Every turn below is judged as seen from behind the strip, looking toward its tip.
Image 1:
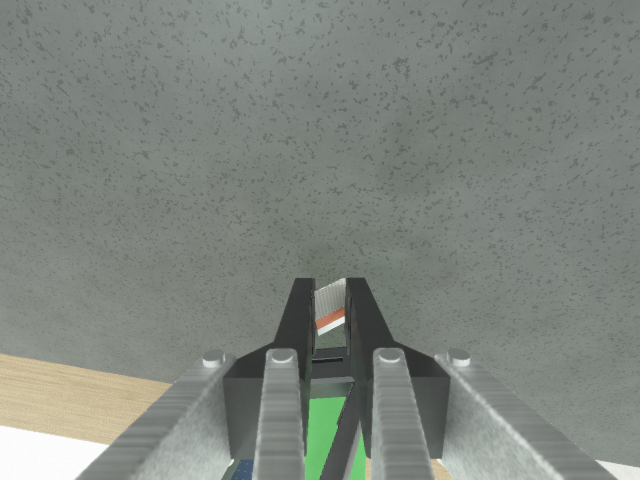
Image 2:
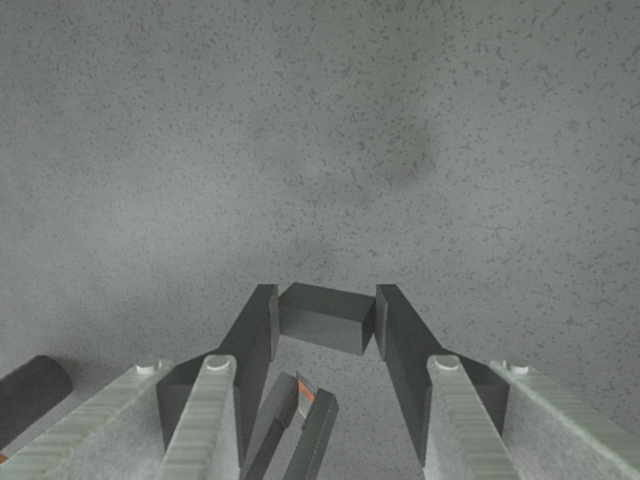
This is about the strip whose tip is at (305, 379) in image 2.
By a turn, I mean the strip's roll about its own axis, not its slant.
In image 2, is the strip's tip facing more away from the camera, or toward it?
toward
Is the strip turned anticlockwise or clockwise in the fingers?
anticlockwise
